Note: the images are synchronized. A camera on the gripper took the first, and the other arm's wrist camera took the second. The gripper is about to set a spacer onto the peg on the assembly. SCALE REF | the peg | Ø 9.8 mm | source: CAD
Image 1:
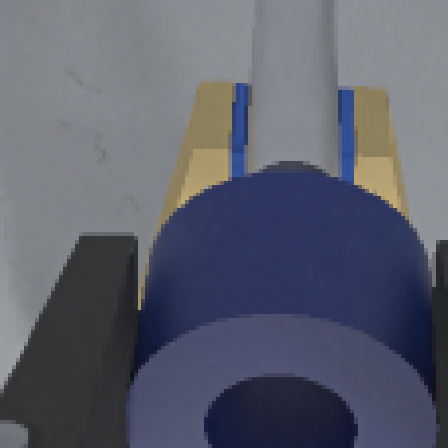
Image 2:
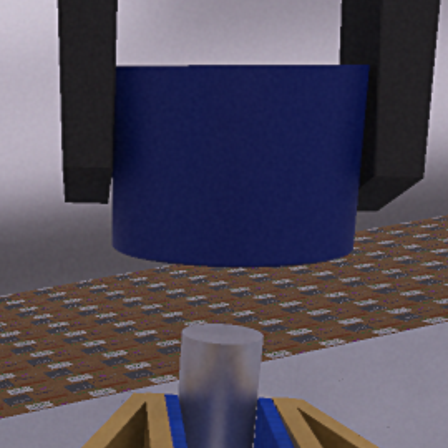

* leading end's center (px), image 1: (290, 281)
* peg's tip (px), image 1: (292, 198)
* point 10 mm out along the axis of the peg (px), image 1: (291, 264)
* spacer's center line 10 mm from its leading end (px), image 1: (285, 352)
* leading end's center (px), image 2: (230, 246)
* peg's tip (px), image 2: (222, 333)
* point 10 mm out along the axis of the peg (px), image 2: (229, 250)
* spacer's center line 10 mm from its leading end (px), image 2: (234, 157)
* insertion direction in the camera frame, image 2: [-0.03, 0.93, 0.36]
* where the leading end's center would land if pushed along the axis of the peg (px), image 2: (223, 336)
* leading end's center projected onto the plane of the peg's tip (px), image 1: (291, 210)
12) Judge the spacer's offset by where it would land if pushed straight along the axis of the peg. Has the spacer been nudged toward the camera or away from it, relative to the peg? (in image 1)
Away from it
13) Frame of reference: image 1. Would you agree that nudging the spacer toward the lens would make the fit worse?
No
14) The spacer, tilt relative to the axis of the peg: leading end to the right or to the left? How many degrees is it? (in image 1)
2 degrees right
